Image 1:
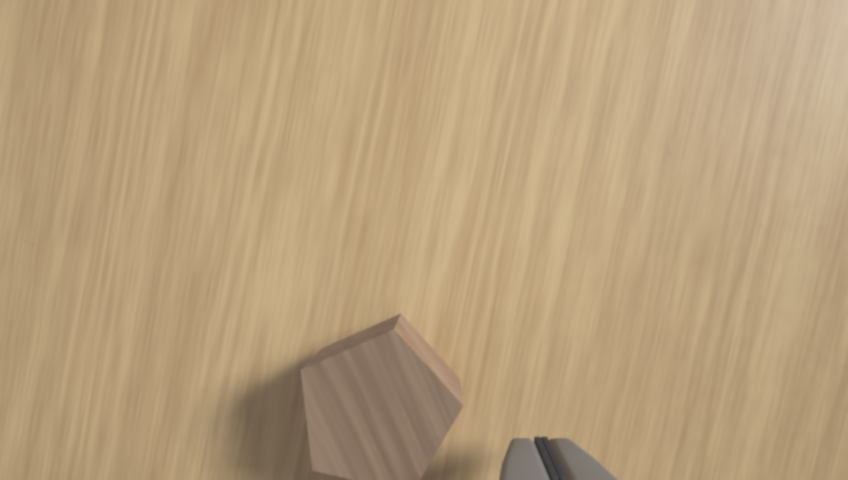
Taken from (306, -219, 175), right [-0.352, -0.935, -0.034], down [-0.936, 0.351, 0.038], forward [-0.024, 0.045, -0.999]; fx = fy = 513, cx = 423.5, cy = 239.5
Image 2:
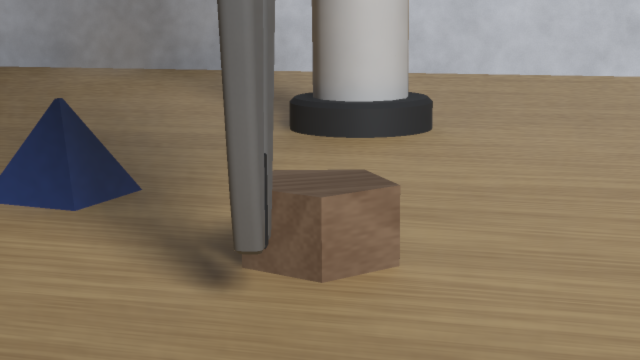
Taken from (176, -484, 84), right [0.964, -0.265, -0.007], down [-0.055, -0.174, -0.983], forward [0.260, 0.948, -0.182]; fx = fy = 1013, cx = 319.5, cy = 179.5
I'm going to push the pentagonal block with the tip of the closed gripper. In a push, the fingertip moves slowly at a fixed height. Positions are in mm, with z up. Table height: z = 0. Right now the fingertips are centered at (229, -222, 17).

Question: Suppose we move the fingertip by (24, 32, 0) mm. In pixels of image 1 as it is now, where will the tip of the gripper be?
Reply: (416, 412)

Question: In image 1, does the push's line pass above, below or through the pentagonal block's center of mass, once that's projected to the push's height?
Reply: Through it

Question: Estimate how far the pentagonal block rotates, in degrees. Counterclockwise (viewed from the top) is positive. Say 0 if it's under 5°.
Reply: 0

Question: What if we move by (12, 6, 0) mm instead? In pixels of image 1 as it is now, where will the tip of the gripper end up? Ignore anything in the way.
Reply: (508, 419)

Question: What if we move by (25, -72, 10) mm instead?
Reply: (757, 298)
